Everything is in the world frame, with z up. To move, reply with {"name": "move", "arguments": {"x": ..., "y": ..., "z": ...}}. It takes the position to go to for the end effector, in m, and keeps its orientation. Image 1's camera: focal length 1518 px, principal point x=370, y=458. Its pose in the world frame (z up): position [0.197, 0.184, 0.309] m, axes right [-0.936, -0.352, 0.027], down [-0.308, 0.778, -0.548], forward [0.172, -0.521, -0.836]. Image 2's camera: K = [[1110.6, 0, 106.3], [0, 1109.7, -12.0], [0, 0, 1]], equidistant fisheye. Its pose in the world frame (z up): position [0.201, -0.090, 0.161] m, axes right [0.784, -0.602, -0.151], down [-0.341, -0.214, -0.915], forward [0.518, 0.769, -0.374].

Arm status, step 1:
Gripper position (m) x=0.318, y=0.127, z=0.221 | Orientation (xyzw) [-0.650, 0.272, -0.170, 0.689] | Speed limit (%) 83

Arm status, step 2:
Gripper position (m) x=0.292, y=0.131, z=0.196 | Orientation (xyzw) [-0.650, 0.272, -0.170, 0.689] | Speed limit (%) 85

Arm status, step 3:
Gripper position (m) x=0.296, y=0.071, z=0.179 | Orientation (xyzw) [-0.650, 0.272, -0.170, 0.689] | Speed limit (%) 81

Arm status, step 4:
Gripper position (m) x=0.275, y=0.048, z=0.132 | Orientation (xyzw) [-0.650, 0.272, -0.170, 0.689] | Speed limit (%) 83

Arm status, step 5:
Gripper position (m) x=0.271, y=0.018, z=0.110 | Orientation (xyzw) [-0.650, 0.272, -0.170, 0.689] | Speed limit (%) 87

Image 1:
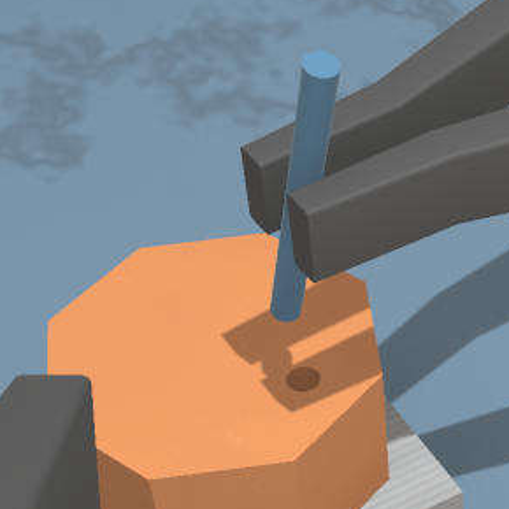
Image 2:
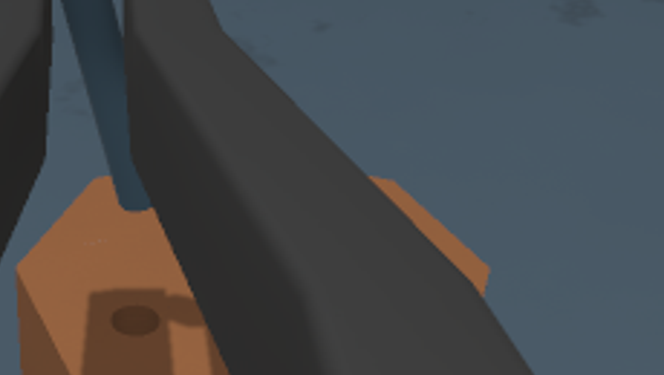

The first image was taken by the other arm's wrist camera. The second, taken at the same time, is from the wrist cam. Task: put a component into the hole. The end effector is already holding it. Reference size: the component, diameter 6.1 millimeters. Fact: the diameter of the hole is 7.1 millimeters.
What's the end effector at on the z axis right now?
0.110
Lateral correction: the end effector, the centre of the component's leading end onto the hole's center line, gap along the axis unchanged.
{"name": "move", "arguments": {"x": 0.270, "y": 0.017, "z": 0.110}}
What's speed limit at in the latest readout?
87%
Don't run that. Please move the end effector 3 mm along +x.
{"name": "move", "arguments": {"x": 0.274, "y": 0.018, "z": 0.110}}
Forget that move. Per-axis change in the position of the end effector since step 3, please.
x=-0.025, y=-0.053, z=-0.069
